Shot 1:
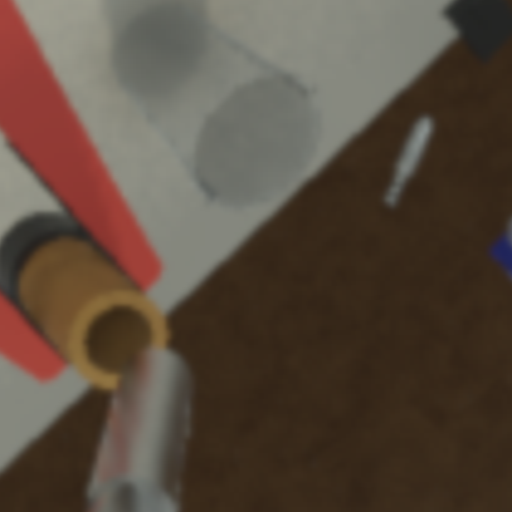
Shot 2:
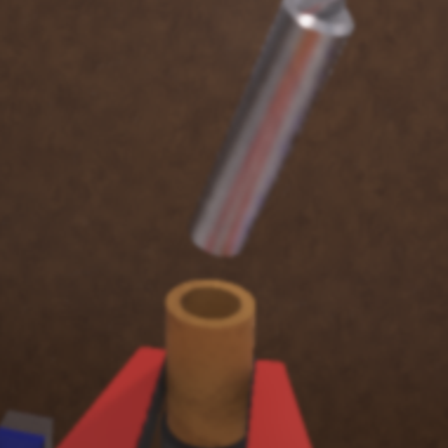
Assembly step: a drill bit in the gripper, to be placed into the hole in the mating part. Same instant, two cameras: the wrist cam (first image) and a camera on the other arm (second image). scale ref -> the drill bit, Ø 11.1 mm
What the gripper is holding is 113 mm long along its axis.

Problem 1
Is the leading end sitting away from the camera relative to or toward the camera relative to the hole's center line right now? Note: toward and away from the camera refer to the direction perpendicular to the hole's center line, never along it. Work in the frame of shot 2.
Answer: Away
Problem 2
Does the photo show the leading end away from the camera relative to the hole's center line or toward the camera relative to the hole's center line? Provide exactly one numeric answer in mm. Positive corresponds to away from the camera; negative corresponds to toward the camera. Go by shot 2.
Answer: 2.9
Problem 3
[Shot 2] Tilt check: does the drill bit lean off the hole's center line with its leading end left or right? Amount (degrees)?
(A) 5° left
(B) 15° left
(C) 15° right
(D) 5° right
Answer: B
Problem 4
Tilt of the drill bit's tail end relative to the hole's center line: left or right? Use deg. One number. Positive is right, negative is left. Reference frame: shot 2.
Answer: 15
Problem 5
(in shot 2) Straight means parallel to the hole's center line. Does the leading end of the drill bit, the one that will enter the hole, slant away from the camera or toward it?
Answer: away
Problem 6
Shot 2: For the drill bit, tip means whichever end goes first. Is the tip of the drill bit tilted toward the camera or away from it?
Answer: away
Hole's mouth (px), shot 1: [118, 340]
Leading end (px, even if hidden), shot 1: [156, 380]
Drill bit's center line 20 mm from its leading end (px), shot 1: [146, 429]
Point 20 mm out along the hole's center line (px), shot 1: [162, 384]
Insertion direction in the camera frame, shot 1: [-0.49, -0.10, 0.87]
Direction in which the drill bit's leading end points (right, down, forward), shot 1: [-0.10, -0.07, 0.99]
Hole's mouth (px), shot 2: [210, 302]
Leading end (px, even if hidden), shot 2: [215, 236]
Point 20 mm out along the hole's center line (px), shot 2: [214, 206]
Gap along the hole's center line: 12.5 mm
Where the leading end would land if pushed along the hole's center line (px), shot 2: [213, 294]
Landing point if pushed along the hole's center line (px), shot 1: [129, 353]
